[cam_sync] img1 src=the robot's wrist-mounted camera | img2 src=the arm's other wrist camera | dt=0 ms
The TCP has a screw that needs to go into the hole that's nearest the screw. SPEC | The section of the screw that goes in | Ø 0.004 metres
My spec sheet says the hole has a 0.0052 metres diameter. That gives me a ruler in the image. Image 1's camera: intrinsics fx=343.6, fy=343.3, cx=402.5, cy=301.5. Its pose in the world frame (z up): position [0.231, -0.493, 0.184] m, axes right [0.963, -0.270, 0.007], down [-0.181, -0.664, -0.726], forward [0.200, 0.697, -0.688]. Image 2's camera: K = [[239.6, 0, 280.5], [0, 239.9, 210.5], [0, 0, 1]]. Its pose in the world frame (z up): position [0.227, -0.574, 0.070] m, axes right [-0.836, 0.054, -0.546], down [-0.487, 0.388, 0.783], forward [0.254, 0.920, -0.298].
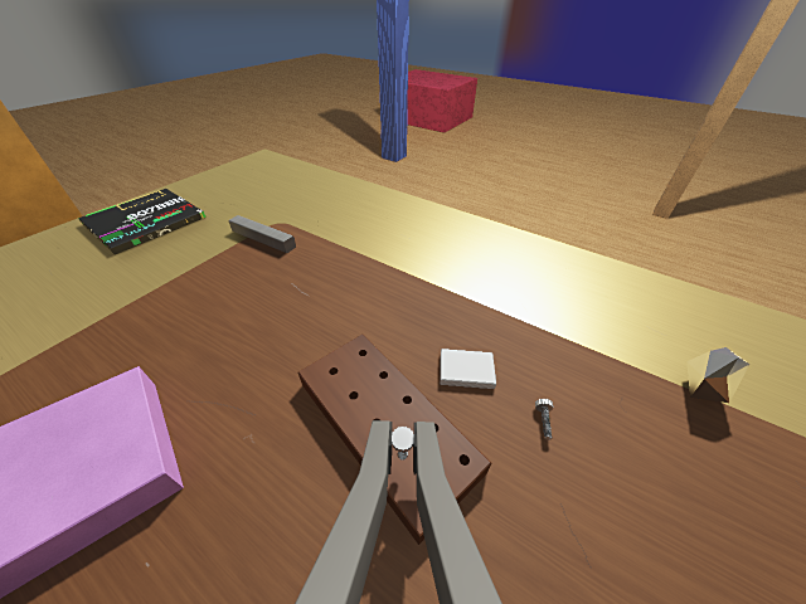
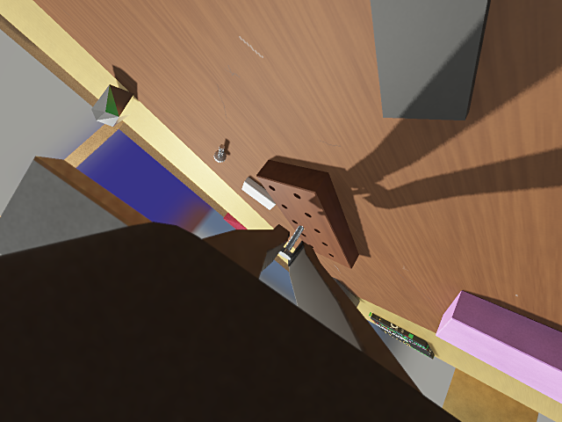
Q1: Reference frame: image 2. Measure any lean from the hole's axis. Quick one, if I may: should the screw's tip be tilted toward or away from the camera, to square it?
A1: Toward

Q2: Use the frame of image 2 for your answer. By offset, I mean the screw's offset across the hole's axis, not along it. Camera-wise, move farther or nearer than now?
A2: Farther

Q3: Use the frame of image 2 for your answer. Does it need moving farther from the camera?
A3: Yes.

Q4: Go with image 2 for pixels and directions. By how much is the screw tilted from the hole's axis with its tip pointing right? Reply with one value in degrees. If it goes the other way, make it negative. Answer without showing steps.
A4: -1

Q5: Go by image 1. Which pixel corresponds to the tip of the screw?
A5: (402, 455)

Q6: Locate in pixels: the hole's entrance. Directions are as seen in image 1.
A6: (402, 454)

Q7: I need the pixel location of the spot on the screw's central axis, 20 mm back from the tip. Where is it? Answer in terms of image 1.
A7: (402, 439)

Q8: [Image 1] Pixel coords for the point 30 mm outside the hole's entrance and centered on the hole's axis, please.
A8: (403, 424)

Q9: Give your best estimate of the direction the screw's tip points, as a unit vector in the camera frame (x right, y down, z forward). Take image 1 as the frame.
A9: [0.00, 0.67, 0.74]

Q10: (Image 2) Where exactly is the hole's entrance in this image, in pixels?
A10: (308, 215)

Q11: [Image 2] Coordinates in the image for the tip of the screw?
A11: (301, 227)

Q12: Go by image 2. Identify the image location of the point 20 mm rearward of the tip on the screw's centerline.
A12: (285, 253)

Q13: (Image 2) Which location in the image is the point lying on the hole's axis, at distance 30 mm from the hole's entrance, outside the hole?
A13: (283, 253)

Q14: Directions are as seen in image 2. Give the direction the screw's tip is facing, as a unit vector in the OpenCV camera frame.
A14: [0.53, -0.77, 0.37]

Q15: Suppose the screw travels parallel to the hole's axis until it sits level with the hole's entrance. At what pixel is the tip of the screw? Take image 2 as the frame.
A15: (310, 213)

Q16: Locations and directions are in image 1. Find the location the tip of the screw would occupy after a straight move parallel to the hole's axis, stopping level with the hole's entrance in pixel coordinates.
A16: (402, 465)

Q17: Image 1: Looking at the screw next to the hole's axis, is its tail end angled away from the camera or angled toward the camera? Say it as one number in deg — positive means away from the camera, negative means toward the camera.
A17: -4

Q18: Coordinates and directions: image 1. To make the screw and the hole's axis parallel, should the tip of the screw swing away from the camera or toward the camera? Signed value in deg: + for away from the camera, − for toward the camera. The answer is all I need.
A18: -4
